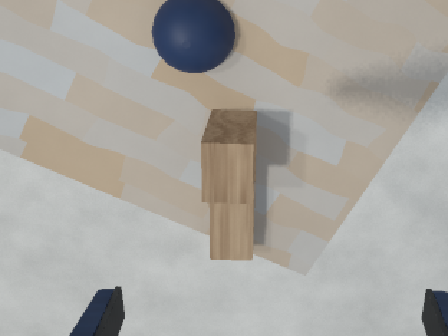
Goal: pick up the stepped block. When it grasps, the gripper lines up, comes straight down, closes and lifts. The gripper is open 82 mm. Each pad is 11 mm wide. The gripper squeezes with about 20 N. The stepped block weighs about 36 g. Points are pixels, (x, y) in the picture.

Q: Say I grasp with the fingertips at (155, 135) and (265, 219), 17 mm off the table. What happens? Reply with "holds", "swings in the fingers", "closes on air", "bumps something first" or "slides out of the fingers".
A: slides out of the fingers
